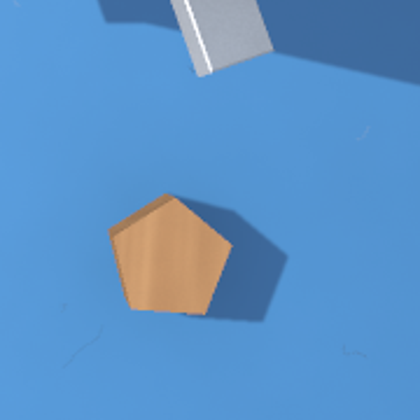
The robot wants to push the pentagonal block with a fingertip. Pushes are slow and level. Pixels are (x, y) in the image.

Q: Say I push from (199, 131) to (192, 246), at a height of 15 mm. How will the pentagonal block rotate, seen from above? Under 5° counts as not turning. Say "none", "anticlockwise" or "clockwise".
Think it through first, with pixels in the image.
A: In the image, it goes mostly down.
The center of mass is at (166, 255).
The push's line passes right of the center of mass.
Pushing down, right of the center of mass, turns it clockwise.
Answer: clockwise
